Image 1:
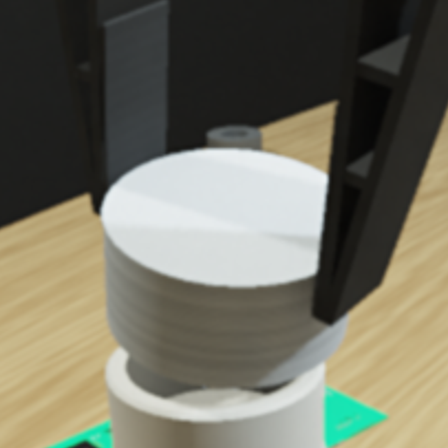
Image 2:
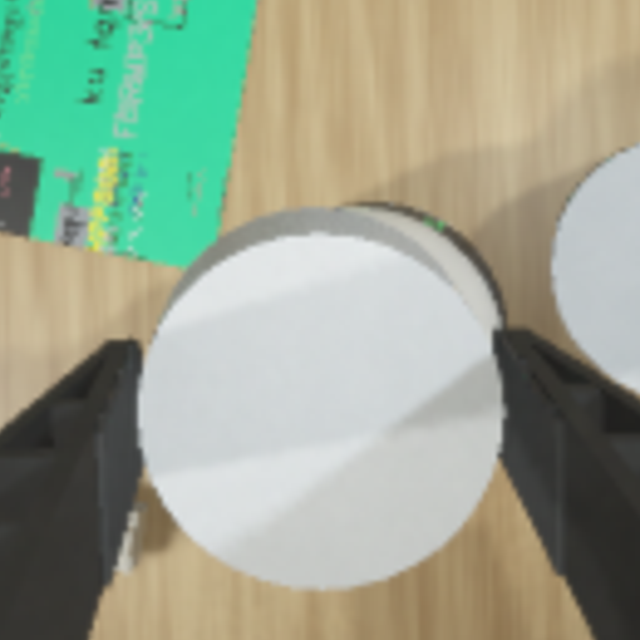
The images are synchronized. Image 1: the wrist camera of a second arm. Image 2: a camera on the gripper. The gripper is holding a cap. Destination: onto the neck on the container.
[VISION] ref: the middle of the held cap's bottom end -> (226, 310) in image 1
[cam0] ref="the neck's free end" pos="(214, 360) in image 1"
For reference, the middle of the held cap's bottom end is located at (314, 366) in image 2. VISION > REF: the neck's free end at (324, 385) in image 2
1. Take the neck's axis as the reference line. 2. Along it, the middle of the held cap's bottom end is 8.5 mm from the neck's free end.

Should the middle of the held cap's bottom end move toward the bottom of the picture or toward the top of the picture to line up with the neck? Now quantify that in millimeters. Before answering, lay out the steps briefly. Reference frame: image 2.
Leading end at (314, 366), neck at (324, 385)
Gap along the axis ≈ 8.5 mm
Pushed straight on, it lands at (324, 357)
Its miss has a component of 28.5 px toward the top of the picture
Scale that way ≈ 7.08 px/mm
Offset = 28.5 / 7.08 = 4.0 mm
Answer: down, 4.0 mm
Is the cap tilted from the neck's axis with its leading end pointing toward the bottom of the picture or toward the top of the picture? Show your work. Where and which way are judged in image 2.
Leading end at (314, 366)
20 mm back along its center line: (319, 411)
If it were straight, that would be at (287, 391)
The difference has a component of 19.8 px toward the bottom of the picture
At about 8.29 px/mm, that's 19.8 / 8.29 = 2.4 mm
Its back end leans asin(2.4 / 20) = 7° that way, so its leading end points toward the top of the picture
Answer: up
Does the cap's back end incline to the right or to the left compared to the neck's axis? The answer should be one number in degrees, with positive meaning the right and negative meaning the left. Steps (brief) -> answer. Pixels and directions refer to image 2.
Leading end at (314, 366)
20 mm back along its center line: (319, 411)
If it were straight, that would be at (287, 391)
The difference has a component of 31.2 px to the right
At about 8.18 px/mm, that's 31.2 / 8.18 = 3.8 mm
Its back end leans asin(3.8 / 20) = 11° that way, so its leading end points to the left
Answer: +11
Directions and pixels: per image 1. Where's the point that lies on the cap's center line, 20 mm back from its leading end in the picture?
(232, 216)
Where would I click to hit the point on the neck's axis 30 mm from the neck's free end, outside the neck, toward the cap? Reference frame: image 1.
(208, 204)
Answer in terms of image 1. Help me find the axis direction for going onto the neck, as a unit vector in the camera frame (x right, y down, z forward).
[0.02, 0.85, 0.52]
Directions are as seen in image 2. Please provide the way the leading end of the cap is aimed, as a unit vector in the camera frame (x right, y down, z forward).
[0.03, -0.11, 0.99]
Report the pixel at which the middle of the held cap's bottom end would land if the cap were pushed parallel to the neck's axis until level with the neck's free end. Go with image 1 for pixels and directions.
(228, 352)
